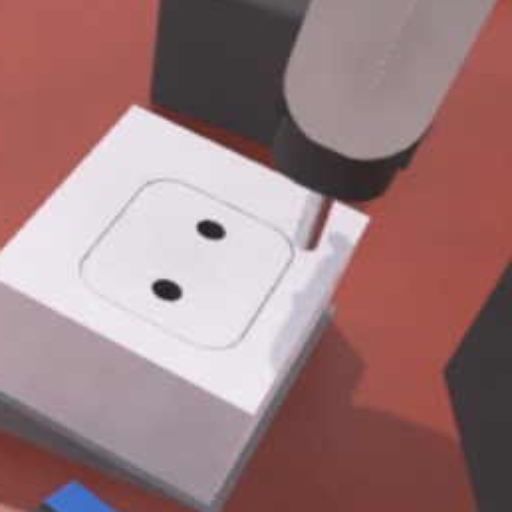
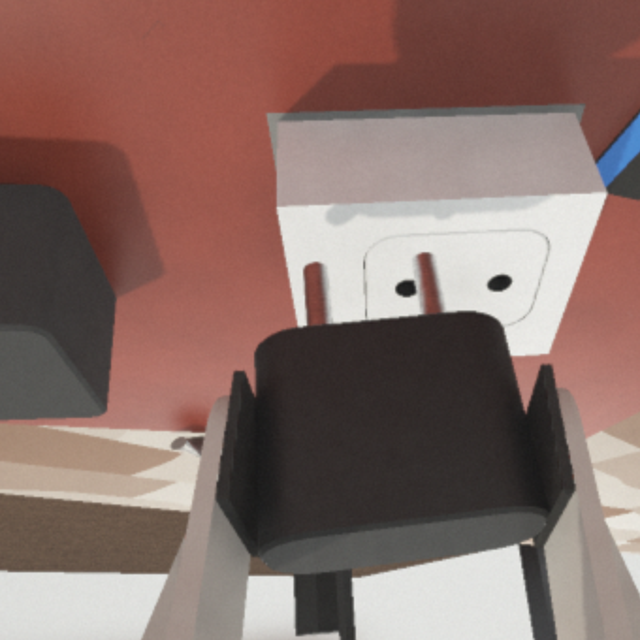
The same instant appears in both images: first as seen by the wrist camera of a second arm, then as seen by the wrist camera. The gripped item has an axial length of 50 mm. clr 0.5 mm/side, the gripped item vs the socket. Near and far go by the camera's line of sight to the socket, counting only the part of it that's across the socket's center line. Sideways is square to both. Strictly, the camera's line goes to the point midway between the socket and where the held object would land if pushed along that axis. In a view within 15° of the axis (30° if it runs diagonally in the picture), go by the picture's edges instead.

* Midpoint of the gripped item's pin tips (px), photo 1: [322, 213]
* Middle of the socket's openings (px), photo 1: [189, 259]
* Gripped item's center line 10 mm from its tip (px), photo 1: [338, 168]
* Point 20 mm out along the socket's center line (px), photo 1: [223, 170]
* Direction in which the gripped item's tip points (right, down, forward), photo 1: [-0.10, 0.71, 0.70]
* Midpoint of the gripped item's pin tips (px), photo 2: [369, 263]
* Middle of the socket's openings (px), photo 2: [454, 285]
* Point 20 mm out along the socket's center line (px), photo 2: [469, 365]
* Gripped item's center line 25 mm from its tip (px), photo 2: [386, 386]
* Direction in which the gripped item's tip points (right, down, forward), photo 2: [-0.14, -0.87, 0.48]
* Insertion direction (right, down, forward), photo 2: [-0.11, -0.84, 0.53]
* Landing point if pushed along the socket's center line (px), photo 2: [366, 233]
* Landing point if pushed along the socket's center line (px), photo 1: [307, 245]

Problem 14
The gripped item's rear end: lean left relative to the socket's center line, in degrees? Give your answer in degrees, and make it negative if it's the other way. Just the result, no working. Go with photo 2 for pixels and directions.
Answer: -1

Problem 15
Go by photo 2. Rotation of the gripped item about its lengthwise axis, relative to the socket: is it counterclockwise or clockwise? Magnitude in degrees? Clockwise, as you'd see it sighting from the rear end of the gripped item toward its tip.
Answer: Counterclockwise, 2°

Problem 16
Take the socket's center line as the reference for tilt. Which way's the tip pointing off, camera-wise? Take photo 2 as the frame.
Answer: Toward the camera.

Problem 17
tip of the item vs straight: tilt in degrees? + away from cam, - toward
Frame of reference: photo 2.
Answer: -4°

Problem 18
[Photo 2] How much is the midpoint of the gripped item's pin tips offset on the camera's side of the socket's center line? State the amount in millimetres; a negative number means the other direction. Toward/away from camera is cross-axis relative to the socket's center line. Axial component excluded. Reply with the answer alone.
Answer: 17.8

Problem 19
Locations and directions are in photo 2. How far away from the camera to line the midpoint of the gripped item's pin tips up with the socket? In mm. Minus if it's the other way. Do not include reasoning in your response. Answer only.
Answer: 17.8

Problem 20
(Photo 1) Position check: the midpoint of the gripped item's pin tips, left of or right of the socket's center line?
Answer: Right

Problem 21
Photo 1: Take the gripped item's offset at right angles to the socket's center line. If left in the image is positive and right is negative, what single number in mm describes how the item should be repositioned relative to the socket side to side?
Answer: +17.5 mm

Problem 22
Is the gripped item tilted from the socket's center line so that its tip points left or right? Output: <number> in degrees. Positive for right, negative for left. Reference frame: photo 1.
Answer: 4
